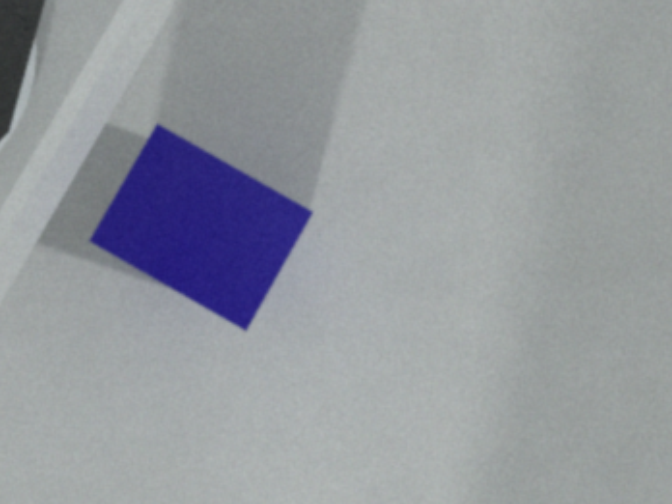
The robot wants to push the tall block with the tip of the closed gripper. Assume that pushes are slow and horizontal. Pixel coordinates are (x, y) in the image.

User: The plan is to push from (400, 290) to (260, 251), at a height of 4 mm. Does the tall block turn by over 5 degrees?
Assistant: No.
